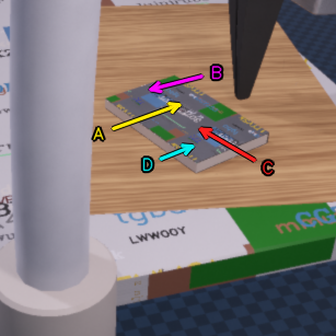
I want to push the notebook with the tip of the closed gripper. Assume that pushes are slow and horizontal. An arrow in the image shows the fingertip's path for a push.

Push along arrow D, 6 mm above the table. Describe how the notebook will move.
It slides, and turns counterclockwise by about 15° (seen from above).
